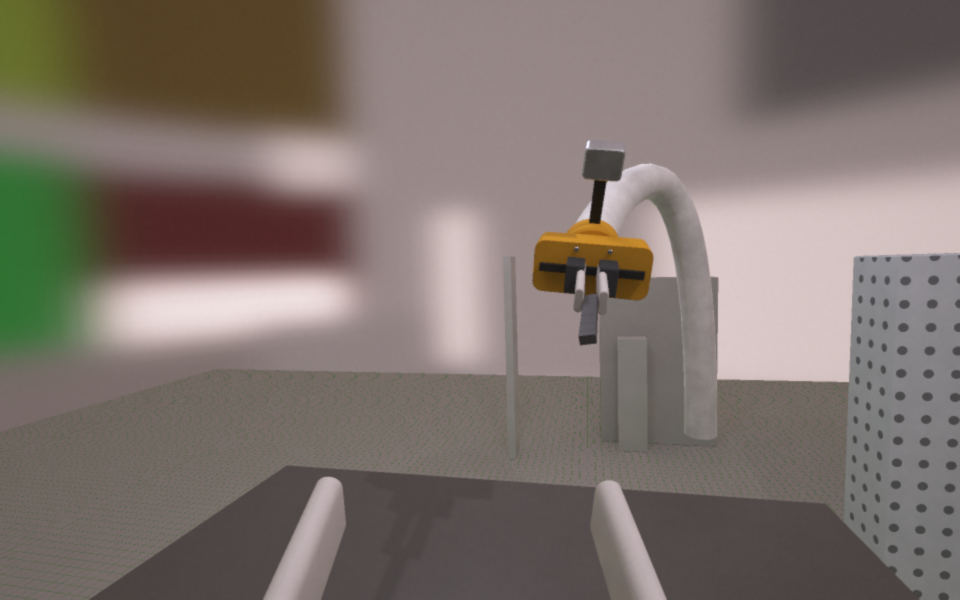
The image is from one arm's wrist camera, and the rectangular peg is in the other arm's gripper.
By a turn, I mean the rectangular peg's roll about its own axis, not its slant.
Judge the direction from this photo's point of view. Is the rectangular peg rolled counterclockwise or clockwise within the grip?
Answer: counterclockwise

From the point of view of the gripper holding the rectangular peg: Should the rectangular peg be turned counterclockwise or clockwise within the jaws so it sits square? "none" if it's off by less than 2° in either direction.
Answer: counterclockwise

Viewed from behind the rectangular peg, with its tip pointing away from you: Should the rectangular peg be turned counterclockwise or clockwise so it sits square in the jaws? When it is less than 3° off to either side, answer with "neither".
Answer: counterclockwise

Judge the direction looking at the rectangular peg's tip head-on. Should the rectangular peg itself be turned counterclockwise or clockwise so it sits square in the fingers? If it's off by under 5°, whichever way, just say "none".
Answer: clockwise
